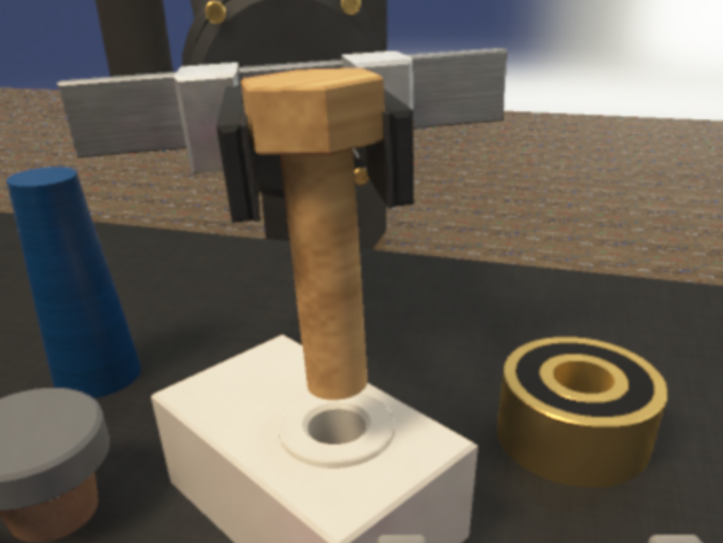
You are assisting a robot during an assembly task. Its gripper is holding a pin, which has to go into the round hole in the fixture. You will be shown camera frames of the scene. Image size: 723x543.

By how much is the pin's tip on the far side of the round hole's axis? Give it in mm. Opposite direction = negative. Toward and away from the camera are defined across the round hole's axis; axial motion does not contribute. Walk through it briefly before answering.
Leading end at (337, 383), round hole at (336, 422)
Gap along the axis ≈ 13.4 mm
Pushed straight in, it lands at (339, 432)
Its miss has a component of 10.6 px toward the camera
Scale that way ≈ 2.78 px/mm
Offset = 10.6 / 2.78 = 3.8 mm
Final answer: -3.8
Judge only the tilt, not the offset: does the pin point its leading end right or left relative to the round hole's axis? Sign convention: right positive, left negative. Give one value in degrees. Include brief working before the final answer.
Leading end at (337, 383)
50 mm back along its center line: (315, 139)
If it were straight, that would be at (326, 141)
The difference has a component of 10.7 px left
At about 5.83 px/mm, that's 10.7 / 5.83 = 1.8 mm
Its top leans asin(1.8 / 50) = 2° that way, so its leading end points right
Final answer: 2
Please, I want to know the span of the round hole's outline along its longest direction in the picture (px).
59 px
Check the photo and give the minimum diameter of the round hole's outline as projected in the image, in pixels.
36 px
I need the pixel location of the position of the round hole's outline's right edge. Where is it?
(365, 420)
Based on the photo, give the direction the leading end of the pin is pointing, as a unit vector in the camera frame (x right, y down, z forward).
[0.05, 0.87, 0.50]
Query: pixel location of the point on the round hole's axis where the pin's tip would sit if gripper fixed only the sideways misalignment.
(334, 373)
